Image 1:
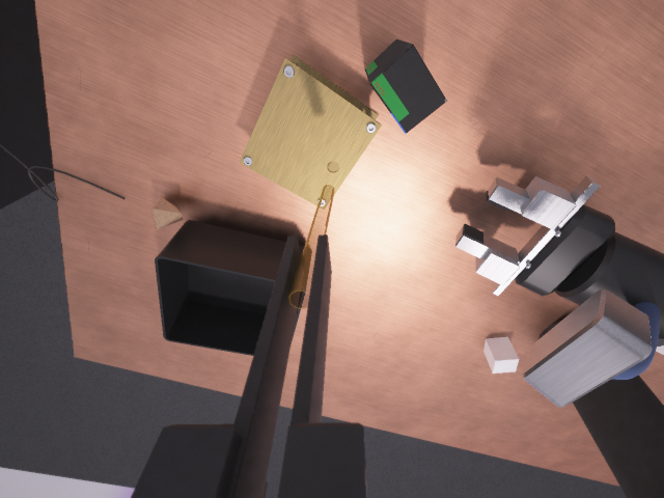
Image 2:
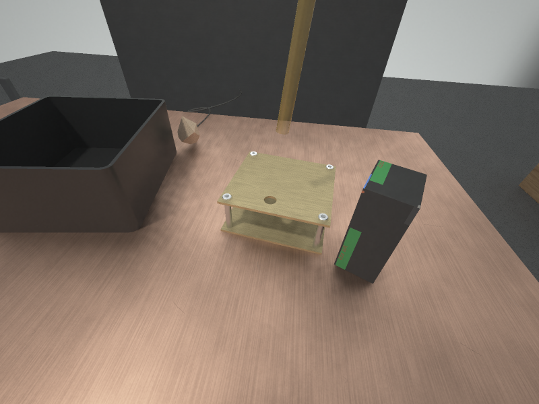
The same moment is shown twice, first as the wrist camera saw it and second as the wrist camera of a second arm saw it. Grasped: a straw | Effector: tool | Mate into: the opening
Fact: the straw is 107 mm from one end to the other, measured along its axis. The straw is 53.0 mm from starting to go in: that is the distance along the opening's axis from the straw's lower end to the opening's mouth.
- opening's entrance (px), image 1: (333, 166)
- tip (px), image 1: (328, 190)
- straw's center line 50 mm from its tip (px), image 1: (319, 224)
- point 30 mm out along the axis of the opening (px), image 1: (331, 183)
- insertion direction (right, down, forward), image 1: [0.02, -0.59, 0.81]
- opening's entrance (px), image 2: (270, 200)
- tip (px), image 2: (282, 131)
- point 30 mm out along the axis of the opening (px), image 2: (272, 165)
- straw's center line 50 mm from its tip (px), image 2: (301, 31)
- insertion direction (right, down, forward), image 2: [-0.04, 0.75, 0.65]
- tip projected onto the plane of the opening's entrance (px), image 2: (276, 198)
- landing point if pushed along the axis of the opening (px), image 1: (332, 160)

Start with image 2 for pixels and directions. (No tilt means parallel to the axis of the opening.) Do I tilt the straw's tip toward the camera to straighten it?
No.

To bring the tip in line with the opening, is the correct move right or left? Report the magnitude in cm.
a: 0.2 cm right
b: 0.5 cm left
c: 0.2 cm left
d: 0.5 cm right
b

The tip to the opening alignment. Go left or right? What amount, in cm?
left, 0.5 cm

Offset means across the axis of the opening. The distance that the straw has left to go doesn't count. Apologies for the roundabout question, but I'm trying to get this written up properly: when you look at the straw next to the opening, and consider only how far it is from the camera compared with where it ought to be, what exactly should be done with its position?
Move it closer to the camera

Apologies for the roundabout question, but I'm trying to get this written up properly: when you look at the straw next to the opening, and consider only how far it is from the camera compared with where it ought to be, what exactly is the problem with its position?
It's too far from the camera

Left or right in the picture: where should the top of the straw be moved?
Left

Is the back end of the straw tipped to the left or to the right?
right

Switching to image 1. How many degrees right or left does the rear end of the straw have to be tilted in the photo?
2° right.

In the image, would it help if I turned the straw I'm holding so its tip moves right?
No
